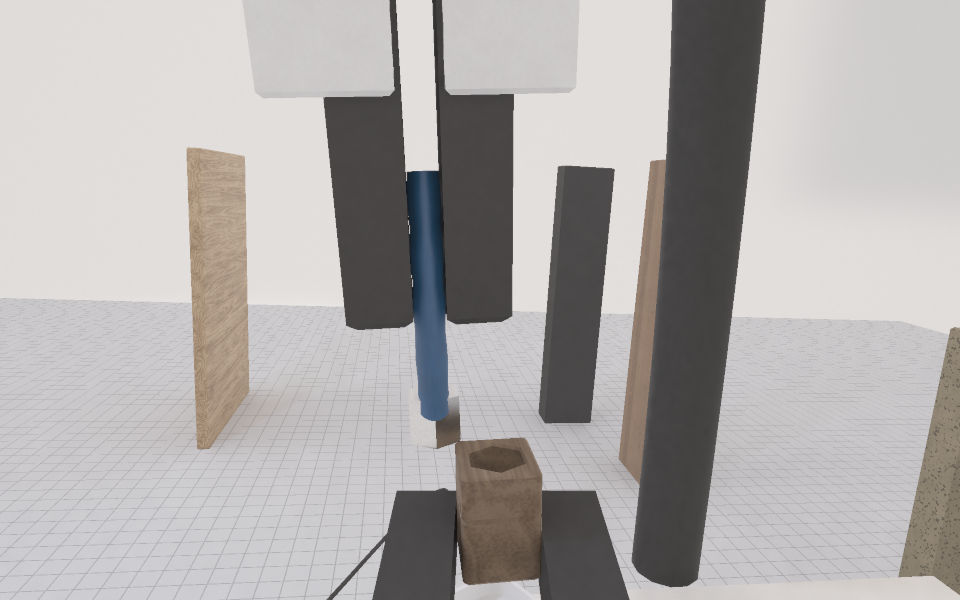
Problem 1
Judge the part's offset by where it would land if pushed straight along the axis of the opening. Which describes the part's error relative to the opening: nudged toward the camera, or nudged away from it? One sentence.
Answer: It's nudged away from the camera.

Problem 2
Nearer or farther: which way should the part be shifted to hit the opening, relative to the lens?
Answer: Nearer

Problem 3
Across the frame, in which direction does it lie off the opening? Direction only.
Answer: left

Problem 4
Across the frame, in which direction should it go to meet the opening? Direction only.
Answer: right
